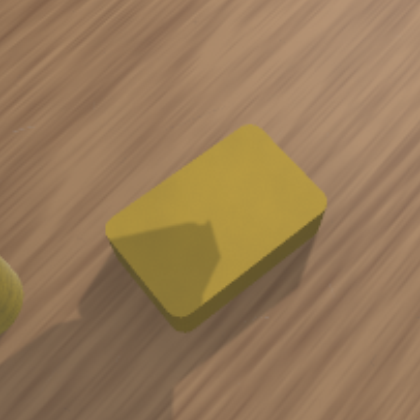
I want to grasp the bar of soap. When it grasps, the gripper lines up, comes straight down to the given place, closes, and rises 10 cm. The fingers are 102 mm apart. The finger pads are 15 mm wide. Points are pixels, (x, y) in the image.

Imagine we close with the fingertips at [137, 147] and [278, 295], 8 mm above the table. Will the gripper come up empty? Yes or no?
No
